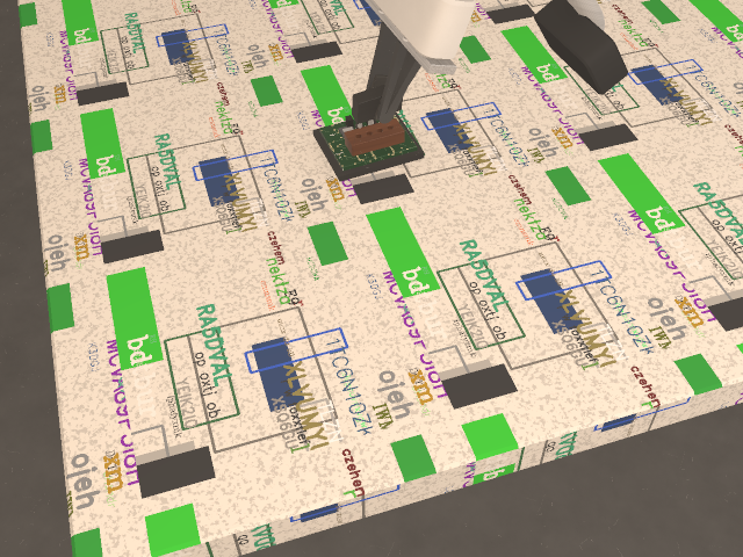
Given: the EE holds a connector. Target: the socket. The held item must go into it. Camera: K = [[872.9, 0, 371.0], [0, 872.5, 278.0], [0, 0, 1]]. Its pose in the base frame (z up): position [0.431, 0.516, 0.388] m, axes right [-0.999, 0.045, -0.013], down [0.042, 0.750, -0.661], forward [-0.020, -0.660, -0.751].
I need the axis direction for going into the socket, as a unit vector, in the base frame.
[0.00, 0.00, -1.00]
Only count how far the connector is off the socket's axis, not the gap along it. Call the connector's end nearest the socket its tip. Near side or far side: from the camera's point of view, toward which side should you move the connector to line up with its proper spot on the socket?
Far side
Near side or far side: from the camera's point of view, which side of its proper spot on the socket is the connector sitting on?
Near side
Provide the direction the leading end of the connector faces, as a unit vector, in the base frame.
[0.06, -0.21, -0.98]
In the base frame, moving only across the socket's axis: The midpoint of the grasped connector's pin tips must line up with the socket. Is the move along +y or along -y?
-y
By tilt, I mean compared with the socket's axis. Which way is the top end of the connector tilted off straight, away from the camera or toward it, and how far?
Toward the camera, 12 degrees
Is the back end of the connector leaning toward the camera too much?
Yes
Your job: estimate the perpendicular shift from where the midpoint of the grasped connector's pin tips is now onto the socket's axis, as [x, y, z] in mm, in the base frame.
[0.6, -9.5, 0.0]
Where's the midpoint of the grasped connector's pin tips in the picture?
(375, 121)
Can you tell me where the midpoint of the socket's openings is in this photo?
(374, 131)
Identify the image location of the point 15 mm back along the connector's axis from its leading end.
(377, 106)
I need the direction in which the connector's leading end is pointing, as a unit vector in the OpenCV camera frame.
[-0.06, 0.49, 0.87]
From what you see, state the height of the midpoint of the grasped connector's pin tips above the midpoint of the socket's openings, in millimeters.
16.7
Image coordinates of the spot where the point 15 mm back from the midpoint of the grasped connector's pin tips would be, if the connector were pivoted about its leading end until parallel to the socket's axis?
(375, 103)
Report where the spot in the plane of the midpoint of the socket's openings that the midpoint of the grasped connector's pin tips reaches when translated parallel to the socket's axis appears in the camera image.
(376, 140)
